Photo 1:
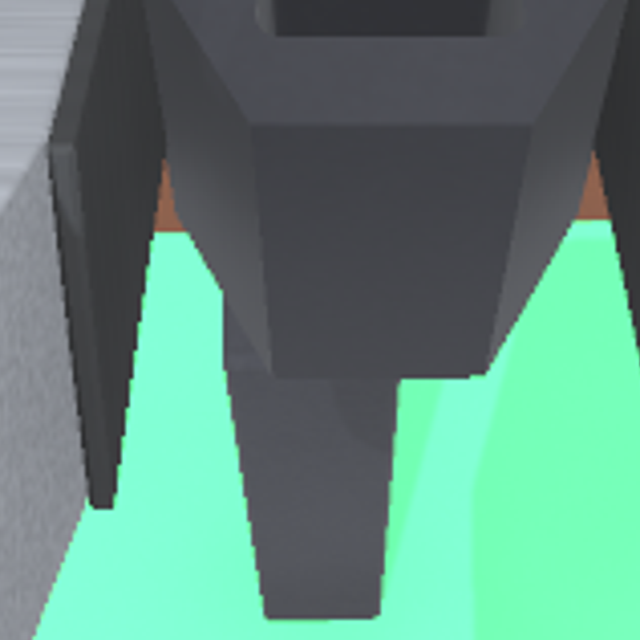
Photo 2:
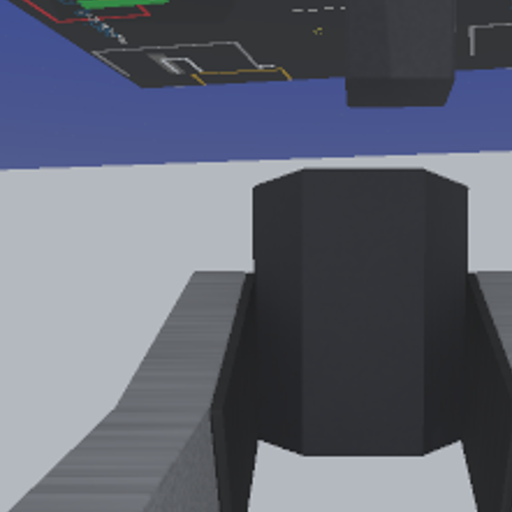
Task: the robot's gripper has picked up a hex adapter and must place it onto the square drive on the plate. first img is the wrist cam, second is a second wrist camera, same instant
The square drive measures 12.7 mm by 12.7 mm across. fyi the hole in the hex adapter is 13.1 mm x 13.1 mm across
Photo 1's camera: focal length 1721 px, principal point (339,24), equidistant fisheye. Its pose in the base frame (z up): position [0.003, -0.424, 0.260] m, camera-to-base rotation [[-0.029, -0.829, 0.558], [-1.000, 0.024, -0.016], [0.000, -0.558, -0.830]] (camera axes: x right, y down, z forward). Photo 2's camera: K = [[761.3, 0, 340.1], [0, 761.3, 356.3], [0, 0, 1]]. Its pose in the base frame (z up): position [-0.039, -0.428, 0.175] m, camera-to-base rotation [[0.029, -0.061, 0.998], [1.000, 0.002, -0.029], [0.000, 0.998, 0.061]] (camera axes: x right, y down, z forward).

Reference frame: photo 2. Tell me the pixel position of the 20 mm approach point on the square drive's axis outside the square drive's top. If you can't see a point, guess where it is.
(397,257)
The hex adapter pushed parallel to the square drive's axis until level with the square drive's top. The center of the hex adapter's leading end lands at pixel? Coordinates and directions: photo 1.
(374,290)
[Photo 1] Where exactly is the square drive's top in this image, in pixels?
(310,286)
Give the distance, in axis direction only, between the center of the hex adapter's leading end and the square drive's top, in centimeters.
1.12 cm
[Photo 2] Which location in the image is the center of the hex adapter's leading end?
(360,185)
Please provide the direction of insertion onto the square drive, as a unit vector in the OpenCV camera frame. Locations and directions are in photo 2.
[0.00, -1.00, -0.06]
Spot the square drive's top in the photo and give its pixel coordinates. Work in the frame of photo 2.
(397,93)
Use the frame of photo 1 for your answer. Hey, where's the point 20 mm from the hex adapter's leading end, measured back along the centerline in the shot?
(383,51)
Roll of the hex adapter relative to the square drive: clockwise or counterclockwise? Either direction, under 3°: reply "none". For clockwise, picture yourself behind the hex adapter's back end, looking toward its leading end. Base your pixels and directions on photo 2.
none
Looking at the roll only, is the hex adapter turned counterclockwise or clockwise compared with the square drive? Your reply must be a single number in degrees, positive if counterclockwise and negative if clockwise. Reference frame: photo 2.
-1.7
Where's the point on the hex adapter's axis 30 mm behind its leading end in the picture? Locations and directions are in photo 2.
(360,427)
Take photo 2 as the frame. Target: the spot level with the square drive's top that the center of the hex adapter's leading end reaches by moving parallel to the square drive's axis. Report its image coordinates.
(360,92)
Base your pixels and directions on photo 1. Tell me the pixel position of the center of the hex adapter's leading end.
(377,217)
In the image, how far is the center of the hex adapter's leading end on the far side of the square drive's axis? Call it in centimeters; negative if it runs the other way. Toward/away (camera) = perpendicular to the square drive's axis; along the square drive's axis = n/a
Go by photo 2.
-0.05
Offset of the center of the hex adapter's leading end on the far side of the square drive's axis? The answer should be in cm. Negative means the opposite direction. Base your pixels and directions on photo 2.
-0.05
